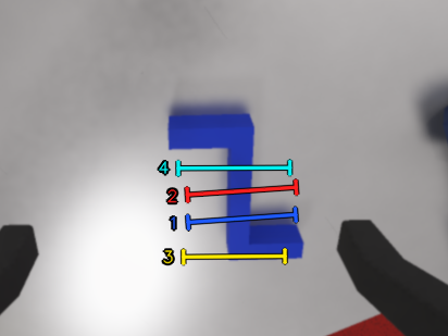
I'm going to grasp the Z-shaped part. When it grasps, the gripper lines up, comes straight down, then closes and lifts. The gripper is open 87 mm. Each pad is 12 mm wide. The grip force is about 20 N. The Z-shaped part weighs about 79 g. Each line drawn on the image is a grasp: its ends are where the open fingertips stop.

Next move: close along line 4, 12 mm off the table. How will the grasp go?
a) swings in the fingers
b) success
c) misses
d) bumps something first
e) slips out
b
